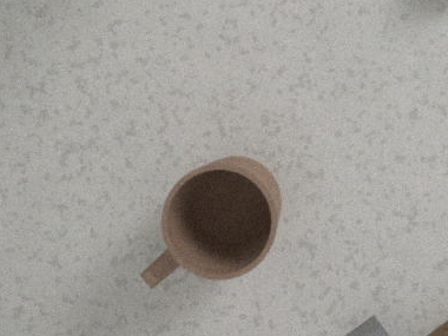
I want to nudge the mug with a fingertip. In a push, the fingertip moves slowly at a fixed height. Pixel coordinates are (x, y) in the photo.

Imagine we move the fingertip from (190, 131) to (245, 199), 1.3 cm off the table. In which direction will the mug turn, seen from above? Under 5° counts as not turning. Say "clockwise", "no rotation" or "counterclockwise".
clockwise
